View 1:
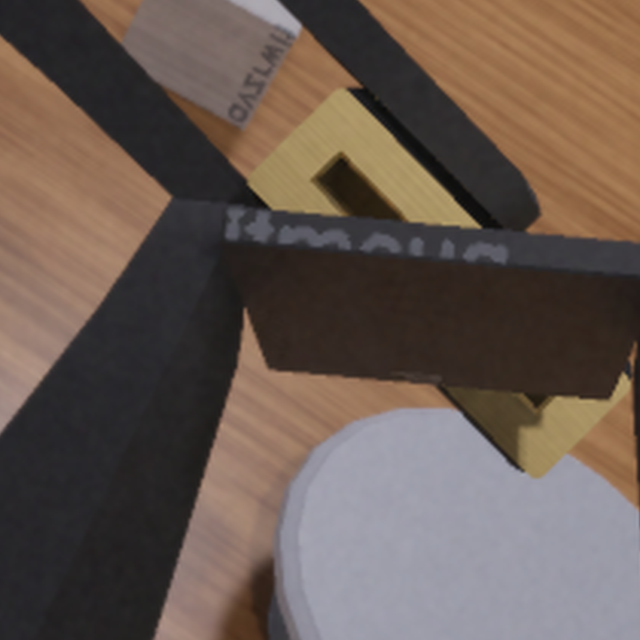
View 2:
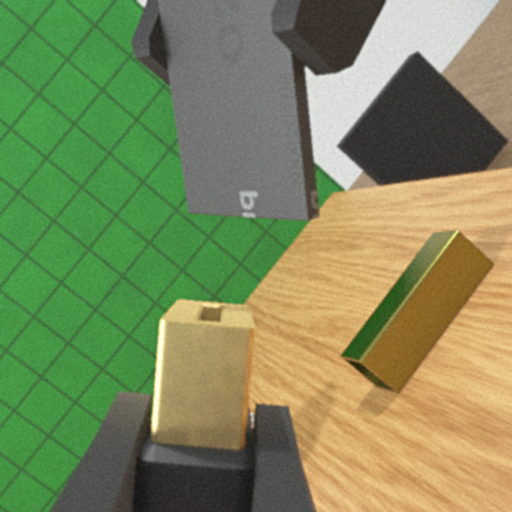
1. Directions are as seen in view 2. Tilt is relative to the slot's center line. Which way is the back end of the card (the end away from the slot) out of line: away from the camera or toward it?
Toward it
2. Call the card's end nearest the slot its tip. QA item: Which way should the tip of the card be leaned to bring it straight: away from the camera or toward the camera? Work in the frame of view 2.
The tip should be leaned 11° toward the camera.
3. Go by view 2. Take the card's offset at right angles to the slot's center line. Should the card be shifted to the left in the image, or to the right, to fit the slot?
It should be shifted to the left.
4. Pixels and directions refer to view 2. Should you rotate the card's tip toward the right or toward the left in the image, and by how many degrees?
Toward the left, 12°
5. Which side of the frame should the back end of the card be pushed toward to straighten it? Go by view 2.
Right
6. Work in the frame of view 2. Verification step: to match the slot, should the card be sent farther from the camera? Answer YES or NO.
NO
